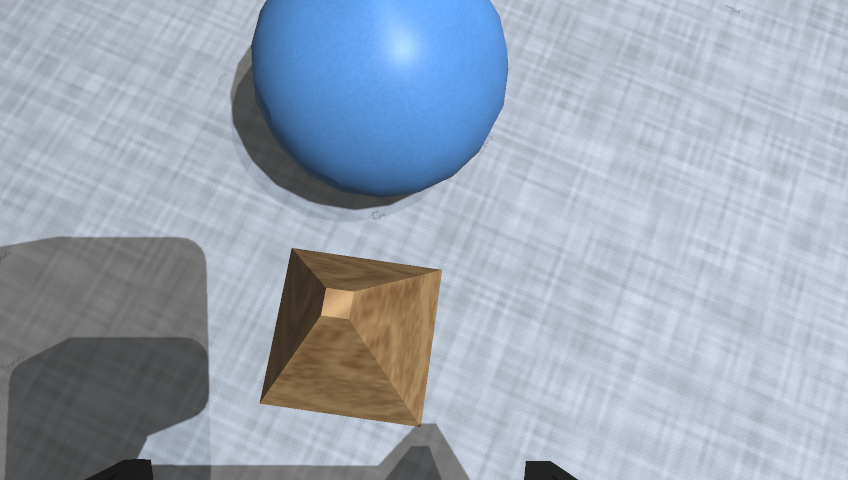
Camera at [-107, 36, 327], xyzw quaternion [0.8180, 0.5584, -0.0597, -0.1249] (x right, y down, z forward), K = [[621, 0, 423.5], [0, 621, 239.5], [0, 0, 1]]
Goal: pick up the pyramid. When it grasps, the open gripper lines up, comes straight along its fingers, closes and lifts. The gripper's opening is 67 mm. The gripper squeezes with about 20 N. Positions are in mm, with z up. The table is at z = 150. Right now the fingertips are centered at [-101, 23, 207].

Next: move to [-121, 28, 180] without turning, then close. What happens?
It slips out as the fingers close.
